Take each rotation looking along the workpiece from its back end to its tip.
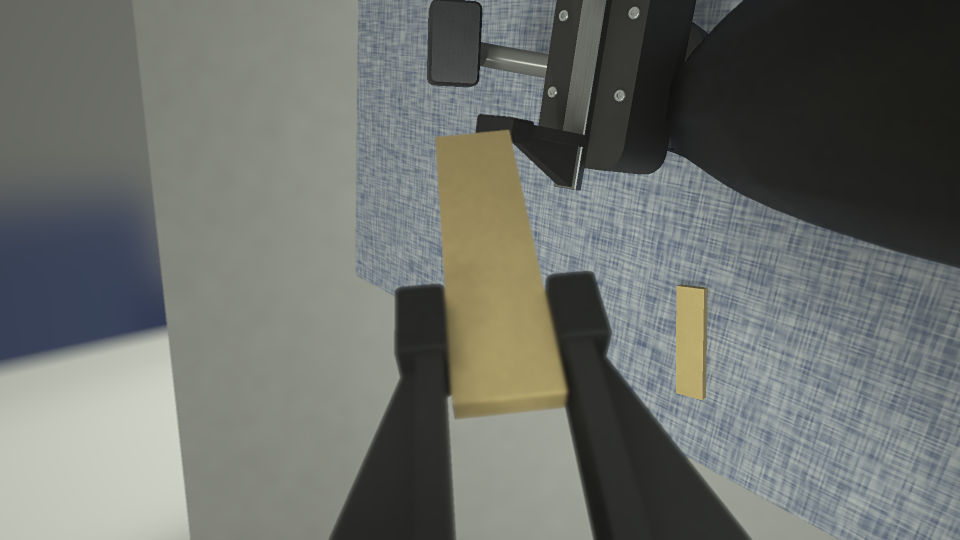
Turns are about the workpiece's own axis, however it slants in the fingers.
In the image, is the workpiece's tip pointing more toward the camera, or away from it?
away
